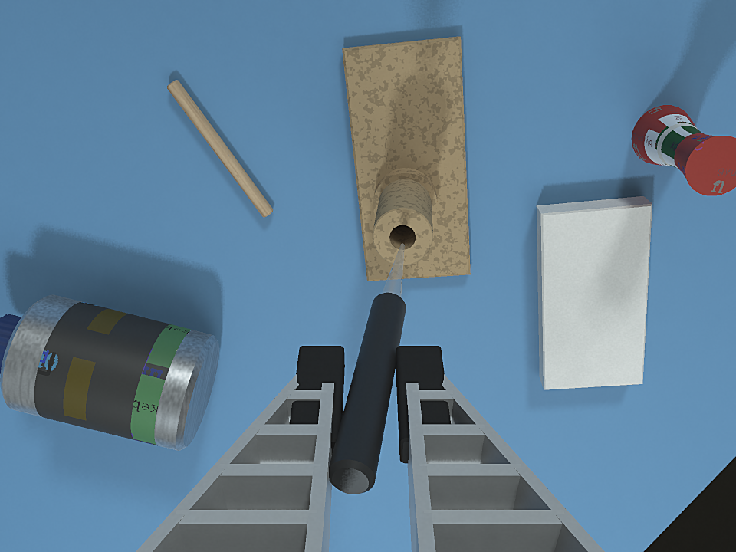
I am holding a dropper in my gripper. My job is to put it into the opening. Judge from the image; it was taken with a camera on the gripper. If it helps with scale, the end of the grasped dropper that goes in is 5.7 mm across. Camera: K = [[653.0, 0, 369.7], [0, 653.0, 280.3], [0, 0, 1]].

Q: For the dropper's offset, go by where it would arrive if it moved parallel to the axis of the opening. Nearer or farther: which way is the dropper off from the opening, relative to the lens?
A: Farther
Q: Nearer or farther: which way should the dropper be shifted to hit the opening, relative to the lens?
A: Nearer
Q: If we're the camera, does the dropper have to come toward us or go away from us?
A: toward us
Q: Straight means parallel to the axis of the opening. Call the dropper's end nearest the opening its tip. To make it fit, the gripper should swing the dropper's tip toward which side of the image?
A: Left
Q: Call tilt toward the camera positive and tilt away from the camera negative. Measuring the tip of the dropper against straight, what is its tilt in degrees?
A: +8°
